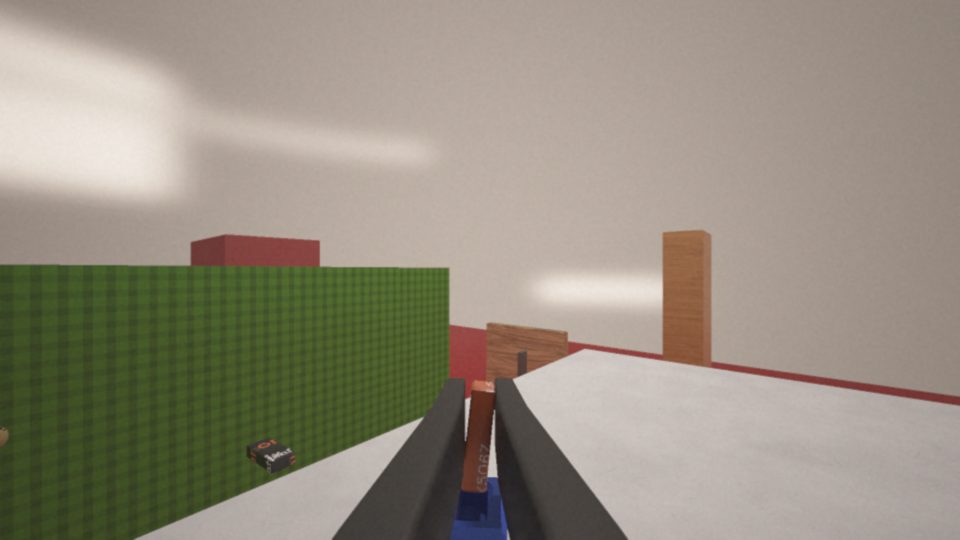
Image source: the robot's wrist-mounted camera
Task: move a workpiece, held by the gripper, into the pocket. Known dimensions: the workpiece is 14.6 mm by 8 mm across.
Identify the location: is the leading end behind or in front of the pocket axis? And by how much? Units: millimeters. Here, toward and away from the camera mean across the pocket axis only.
behind, 3.8 mm
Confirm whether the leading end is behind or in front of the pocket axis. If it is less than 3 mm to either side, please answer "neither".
behind
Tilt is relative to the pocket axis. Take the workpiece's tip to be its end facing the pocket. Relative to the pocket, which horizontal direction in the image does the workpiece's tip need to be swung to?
Right
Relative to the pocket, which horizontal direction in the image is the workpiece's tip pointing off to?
Left
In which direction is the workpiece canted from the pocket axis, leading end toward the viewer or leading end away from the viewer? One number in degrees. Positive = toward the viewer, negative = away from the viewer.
9
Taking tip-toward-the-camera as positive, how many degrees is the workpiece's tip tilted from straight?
9 degrees
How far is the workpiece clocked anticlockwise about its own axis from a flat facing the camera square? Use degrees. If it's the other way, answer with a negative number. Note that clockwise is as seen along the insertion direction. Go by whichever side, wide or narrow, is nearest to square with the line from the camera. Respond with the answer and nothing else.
2
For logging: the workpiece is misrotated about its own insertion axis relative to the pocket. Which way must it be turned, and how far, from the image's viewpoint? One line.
clockwise 3 degrees
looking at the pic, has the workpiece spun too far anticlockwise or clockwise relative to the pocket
anticlockwise
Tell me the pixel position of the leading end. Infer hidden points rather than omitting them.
(473, 483)
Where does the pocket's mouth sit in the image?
(472, 499)
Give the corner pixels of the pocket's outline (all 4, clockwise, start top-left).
(460, 483), (488, 484), (486, 517), (455, 516)
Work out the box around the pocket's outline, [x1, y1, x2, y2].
[455, 483, 488, 517]
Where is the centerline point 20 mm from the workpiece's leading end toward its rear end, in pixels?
(480, 419)
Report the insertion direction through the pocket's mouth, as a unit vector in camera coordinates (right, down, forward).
[0.00, 1.00, 0.00]
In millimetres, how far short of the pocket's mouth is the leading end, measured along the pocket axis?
2.8 mm
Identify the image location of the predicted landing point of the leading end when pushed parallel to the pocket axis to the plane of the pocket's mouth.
(473, 491)
